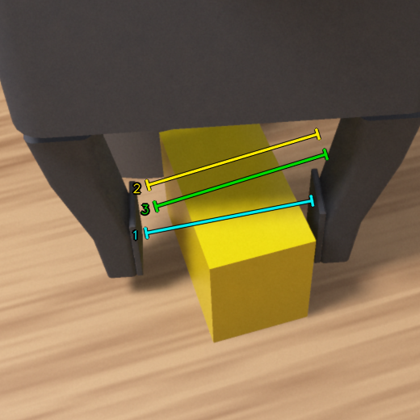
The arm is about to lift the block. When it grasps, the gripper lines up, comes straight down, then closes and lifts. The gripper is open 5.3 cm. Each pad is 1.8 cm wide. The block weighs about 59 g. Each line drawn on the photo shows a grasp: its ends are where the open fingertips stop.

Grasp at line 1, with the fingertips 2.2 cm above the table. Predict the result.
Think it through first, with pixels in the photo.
Open fingertips: (146, 233) and (312, 200)
Way in: clear.
The fingers overlap it by 1.7 cm from their tips.
Width at the pads: 3.1 cm
Once gripped, the pads press on it head-on.
Weight: about 59 g
Center of mass: (233, 224), 0.2 cm horizontally from the middle of where it's gripped
The pads can hold that.
Answer: It's held firmly, and lifts cleanly.
